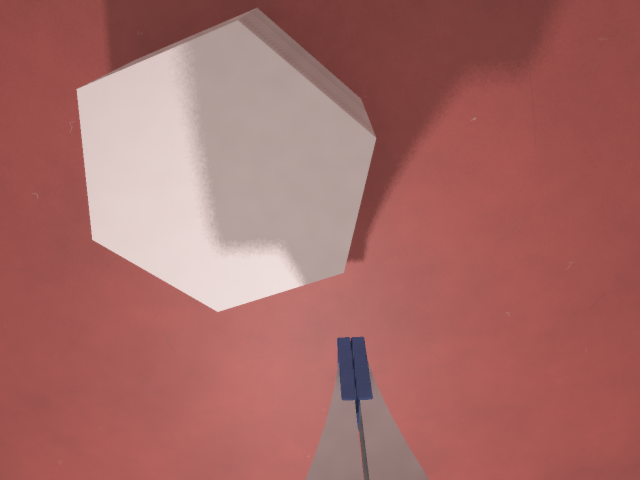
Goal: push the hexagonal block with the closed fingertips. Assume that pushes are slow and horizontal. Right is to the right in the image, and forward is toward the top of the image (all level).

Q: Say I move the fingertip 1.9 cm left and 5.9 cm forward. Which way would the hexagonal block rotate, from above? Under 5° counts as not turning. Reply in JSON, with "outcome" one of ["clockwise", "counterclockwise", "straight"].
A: {"outcome": "counterclockwise"}

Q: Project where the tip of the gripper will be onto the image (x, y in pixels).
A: (297, 214)
